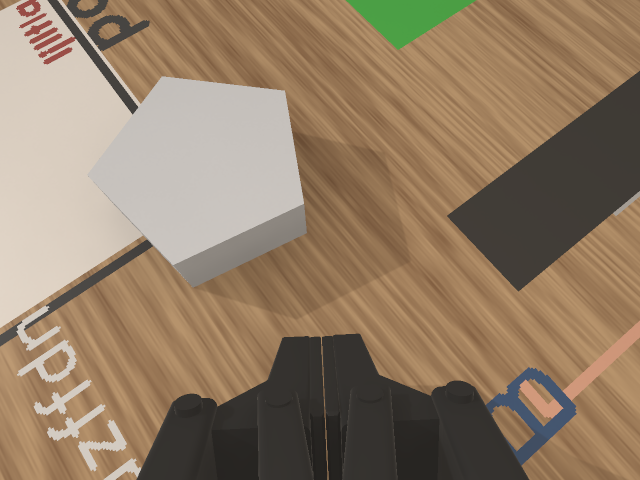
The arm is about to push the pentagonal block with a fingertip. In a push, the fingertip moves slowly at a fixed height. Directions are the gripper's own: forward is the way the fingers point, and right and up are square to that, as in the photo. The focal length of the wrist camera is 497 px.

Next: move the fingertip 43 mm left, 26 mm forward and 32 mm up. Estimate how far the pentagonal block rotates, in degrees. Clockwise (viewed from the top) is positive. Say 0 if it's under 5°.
41

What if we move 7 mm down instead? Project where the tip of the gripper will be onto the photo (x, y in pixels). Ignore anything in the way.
(324, 399)
